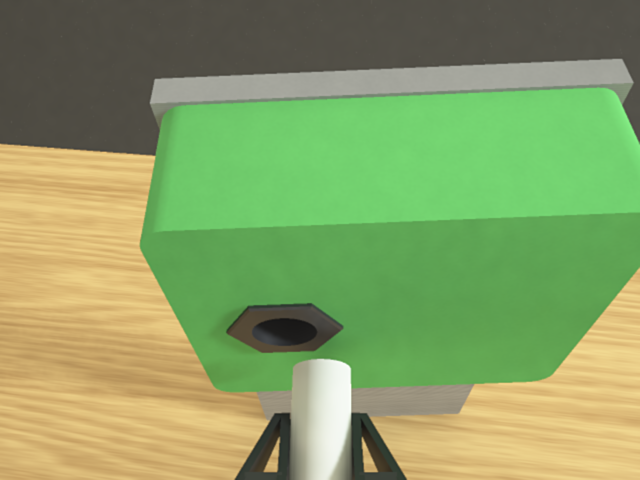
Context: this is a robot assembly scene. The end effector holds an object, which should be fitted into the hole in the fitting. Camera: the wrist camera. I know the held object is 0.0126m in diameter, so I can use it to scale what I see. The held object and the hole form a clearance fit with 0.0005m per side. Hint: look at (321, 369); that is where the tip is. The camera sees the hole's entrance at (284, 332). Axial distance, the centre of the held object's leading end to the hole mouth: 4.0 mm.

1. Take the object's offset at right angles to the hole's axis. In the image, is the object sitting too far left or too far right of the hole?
Right

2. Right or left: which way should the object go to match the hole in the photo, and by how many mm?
Left, 8 mm

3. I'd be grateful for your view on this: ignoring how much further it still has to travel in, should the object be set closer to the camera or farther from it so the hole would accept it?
closer

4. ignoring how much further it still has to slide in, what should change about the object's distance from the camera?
make it closer

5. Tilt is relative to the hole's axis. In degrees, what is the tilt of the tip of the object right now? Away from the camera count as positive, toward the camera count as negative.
-1.6°

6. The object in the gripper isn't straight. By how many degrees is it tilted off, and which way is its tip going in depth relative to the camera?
1.6°, tip toward the camera

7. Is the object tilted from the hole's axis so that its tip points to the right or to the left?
right

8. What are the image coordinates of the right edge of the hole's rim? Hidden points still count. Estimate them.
(317, 332)

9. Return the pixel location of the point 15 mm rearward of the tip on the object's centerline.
(320, 440)

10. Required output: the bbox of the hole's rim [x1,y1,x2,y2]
[251, 318, 317, 346]

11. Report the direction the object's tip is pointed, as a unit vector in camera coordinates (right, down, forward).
[0.01, -0.84, 0.54]

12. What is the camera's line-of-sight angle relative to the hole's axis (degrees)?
65.1

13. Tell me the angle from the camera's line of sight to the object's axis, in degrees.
70.2

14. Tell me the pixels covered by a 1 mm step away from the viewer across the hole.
2.1

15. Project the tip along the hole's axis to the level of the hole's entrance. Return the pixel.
(321, 352)
